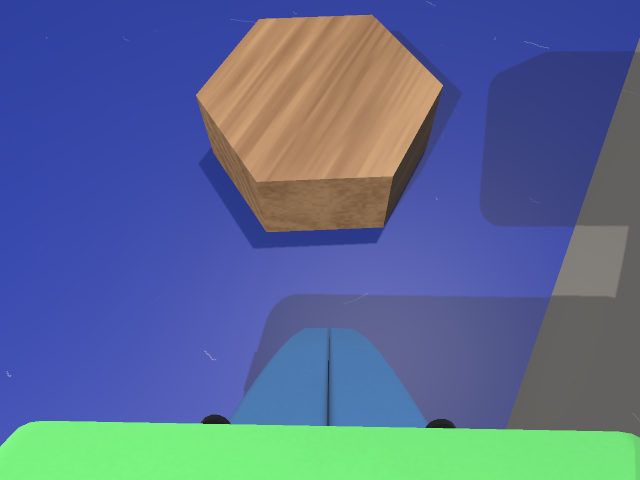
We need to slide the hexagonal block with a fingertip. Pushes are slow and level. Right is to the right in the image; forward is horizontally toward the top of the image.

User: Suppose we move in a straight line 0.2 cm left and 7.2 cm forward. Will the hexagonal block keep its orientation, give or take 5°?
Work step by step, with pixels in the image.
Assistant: The push goes from (328, 336) to (320, 128).
In the image, it goes mostly up.
The center of mass is at (320, 121).
The push's line passes through the center of mass.
Pushing up, through the center of mass, slides it with almost no turn.
Answer: Yes.

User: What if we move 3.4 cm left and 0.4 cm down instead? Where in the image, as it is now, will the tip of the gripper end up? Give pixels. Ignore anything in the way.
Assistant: (207, 341)

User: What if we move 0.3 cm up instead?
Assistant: (328, 333)
